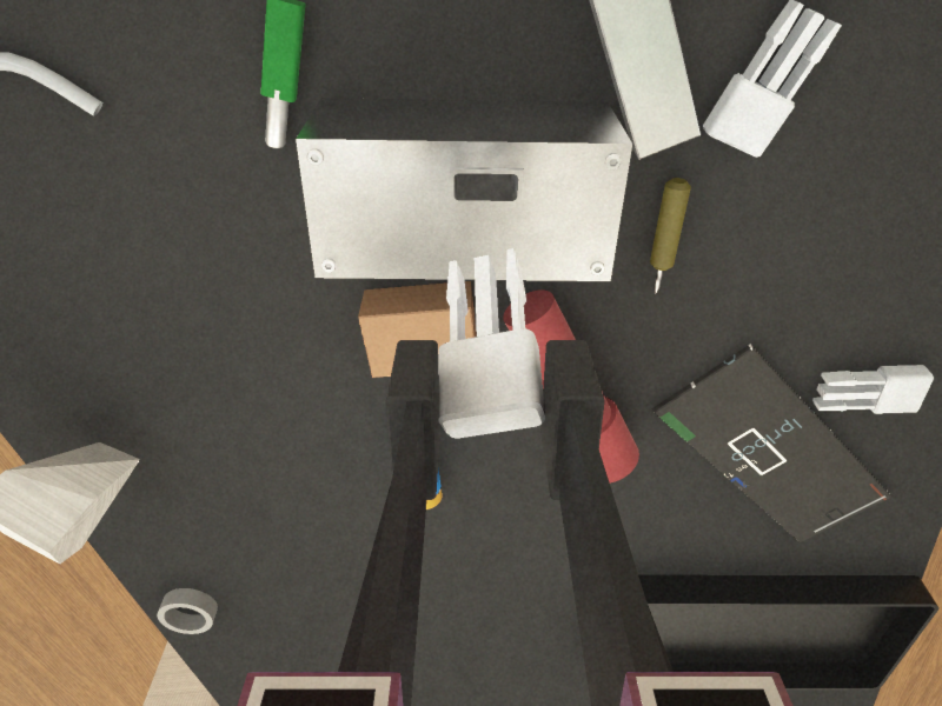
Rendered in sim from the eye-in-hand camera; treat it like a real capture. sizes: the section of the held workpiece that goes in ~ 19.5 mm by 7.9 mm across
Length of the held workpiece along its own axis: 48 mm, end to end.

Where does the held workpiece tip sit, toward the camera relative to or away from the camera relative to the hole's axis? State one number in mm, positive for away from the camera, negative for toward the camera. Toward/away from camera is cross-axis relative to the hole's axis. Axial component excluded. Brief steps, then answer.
Tip at (485, 264), hole at (485, 187)
Gap along the axis ≈ 49.2 mm
Pushed straight in, it lands at (481, 191)
Its miss has a component of 3.7 px away from the camera
Scale that way ≈ 2.92 px/mm
Offset = 3.7 / 2.92 = 1.3 mm
=> +1.3
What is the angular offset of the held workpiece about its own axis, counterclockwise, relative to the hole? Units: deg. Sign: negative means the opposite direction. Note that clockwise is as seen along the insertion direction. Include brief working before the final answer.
Across its tip, its midline runs from (453, 271) to (517, 258)
Matched to the hole, that would run from (452, 264) to (518, 264)
So it's rolled about 17° counterclockwise
=> +17
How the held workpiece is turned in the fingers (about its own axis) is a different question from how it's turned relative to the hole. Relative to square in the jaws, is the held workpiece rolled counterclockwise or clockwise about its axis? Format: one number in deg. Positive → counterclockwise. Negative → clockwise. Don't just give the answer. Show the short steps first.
Across its tip, its midline runs from (453, 271) to (517, 258)
Square in the fingers, that would run from (452, 265) to (518, 264)
So it's rolled about 16° counterclockwise
=> +16
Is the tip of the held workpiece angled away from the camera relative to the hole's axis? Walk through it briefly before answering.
If it were straight, the held workpiece would be seen about 29° from end-on
It's seen about 48° from end-on
Its rear end leans 48 - 29 = 19° away from the camera, so its tip points toward the camera
=> no
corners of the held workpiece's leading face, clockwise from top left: (449, 261), (514, 248), (520, 267), (457, 280)
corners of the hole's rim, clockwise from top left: (453, 173), (518, 174), (517, 201), (453, 200)
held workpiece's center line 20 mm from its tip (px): (487, 324)
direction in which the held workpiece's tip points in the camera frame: [-0.02, -0.82, 0.57]
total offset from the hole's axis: 1.9 mm
